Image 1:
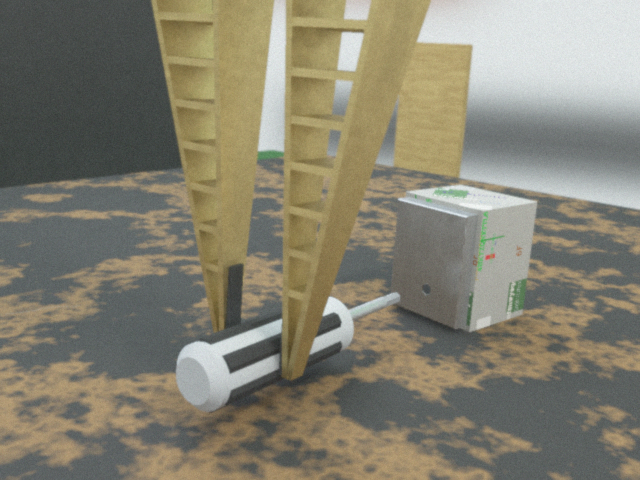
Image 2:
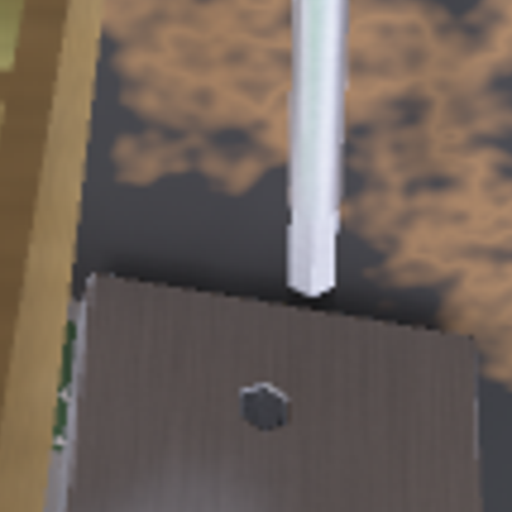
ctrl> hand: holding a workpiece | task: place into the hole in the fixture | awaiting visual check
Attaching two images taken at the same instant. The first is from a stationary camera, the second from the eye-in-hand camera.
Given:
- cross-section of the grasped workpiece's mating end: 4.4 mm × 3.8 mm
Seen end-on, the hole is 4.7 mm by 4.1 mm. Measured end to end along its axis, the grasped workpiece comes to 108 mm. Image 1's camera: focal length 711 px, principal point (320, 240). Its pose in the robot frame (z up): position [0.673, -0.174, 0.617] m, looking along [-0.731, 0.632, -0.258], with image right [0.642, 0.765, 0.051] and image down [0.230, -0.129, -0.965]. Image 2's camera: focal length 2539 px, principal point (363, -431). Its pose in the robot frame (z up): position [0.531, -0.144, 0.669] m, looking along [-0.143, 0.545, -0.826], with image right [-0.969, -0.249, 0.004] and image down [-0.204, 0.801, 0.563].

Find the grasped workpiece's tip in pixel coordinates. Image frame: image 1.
(396, 297)

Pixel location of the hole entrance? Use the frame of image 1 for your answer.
(426, 289)

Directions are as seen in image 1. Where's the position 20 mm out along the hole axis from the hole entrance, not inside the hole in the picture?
(392, 298)

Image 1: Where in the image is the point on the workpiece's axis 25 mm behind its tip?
(360, 311)

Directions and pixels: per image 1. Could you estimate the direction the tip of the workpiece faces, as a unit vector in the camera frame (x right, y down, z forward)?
[0.61, -0.15, 0.78]

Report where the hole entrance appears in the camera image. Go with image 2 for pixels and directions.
(264, 406)

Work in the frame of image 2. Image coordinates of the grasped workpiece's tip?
(311, 277)

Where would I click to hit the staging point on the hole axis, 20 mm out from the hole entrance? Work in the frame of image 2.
(318, 260)

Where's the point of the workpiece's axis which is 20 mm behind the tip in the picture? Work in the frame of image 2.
(317, 116)

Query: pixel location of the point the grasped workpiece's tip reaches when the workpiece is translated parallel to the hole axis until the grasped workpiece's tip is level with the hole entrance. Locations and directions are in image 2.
(264, 406)

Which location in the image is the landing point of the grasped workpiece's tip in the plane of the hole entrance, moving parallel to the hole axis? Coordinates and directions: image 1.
(426, 289)

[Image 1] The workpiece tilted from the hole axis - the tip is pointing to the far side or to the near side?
far side

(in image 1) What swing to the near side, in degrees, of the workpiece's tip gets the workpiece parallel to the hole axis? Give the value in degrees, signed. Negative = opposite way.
12

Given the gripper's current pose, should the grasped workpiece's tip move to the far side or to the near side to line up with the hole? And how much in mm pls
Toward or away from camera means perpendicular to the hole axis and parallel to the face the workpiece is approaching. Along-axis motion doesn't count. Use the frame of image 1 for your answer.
0.0 mm

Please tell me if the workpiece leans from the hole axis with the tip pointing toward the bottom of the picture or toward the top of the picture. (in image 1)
up

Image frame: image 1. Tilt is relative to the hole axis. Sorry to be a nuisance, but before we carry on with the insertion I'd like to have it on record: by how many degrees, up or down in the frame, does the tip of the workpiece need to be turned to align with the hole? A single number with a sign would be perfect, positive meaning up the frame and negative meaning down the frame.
-4°
